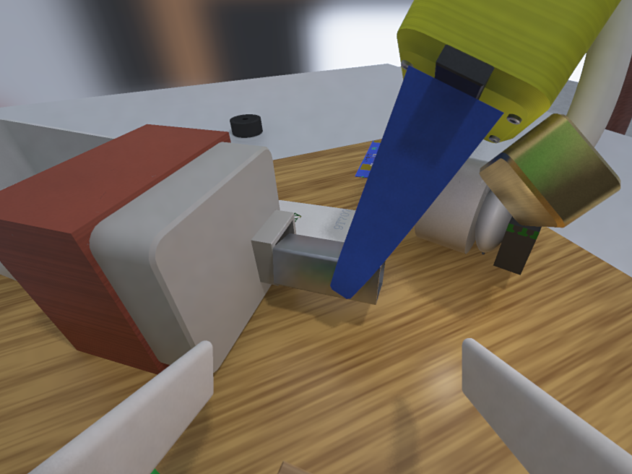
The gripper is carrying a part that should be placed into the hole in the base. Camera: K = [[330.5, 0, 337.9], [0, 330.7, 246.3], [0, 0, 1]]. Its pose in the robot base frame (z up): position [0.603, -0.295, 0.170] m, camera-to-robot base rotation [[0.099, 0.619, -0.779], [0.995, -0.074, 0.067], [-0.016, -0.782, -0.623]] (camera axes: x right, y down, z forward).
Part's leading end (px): [282, 258]
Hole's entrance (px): [286, 248]
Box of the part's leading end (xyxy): [272, 232, 290, 285]
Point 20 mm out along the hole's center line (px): [323, 255]
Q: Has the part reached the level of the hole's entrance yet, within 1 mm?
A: Yes
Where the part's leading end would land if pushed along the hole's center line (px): [281, 257]
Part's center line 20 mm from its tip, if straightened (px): [320, 265]
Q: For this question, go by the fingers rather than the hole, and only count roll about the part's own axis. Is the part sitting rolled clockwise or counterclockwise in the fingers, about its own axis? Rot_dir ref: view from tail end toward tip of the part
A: Counterclockwise
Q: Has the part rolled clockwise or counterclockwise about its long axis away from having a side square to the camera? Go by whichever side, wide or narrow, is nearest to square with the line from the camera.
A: Counterclockwise
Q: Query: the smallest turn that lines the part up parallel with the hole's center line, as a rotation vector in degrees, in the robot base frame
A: [0, 0, 0]
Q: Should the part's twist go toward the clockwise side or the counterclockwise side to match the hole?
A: counterclockwise
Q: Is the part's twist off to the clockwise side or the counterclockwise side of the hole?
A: clockwise
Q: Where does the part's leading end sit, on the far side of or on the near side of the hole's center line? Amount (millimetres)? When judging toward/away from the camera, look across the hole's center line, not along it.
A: 5.0 mm to the near side
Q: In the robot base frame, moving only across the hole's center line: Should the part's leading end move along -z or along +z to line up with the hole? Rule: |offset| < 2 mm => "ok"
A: ok
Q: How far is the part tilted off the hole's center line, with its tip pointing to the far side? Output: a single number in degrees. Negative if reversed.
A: 0
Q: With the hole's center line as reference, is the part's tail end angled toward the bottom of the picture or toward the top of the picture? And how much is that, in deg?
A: 0°
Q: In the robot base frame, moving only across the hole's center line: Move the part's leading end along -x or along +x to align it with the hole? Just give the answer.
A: -x
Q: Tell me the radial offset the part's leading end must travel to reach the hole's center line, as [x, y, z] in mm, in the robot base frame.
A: [-6.5, 2.6, 0.2]
